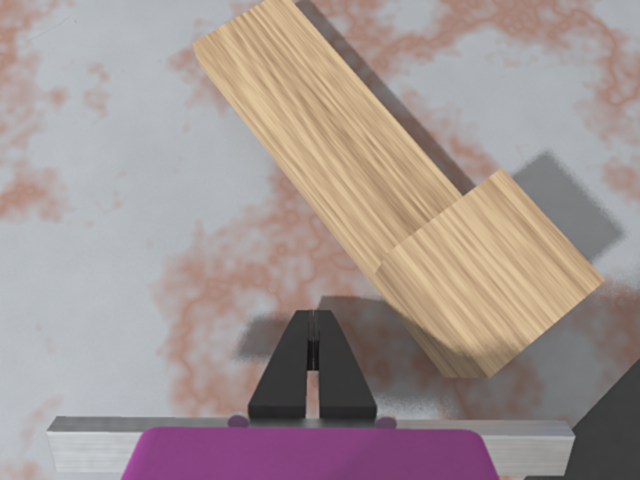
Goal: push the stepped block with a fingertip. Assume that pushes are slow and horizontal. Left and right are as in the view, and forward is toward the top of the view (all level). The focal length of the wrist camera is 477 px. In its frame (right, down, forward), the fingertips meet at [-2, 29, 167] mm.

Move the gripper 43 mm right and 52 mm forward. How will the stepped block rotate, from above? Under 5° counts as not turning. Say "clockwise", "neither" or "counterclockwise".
counterclockwise
